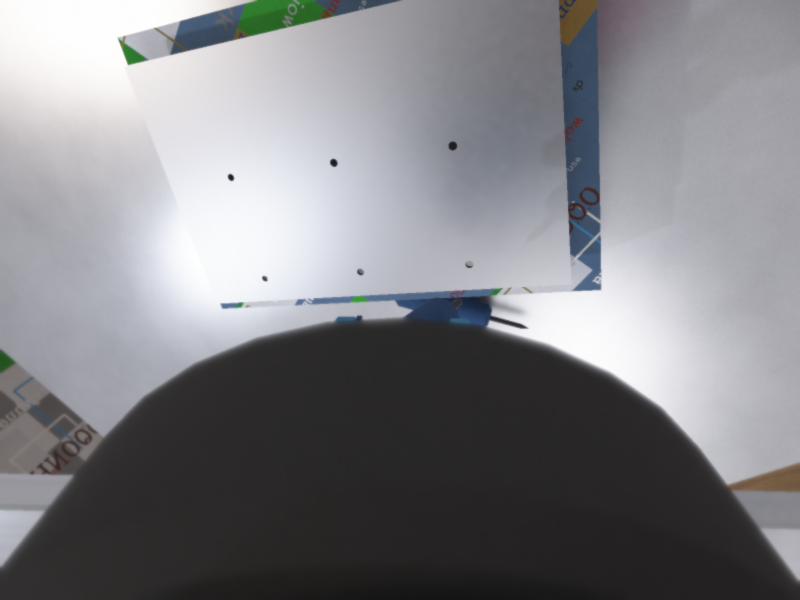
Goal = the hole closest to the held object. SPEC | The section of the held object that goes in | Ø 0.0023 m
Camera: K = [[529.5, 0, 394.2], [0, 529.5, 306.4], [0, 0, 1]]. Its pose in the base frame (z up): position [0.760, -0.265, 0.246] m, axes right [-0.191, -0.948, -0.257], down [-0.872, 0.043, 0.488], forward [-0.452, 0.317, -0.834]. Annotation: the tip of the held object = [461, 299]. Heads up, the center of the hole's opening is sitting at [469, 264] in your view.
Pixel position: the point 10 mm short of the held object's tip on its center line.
[450, 308]

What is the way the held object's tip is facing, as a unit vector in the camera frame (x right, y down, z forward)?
[0.43, -0.27, 0.86]

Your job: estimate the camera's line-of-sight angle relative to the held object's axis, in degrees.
24

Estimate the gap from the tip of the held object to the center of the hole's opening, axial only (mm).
21.5

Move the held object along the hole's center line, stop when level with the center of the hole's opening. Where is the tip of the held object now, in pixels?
[471, 269]

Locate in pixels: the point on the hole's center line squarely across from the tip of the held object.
[459, 294]

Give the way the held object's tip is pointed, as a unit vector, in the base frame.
[-0.24, -0.14, -0.96]

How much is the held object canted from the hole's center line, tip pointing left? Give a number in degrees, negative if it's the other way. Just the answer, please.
-13

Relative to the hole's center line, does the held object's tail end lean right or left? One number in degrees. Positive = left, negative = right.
+13

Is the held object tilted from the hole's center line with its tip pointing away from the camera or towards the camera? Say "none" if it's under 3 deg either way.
Away

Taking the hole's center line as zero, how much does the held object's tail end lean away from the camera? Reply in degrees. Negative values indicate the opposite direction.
-10

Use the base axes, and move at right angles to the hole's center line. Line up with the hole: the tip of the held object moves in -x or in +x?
+x

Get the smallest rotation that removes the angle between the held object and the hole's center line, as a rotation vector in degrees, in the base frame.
[8, -14, 0]

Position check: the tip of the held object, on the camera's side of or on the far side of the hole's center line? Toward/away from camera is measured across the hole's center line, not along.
Far side

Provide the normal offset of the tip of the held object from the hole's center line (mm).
1.8
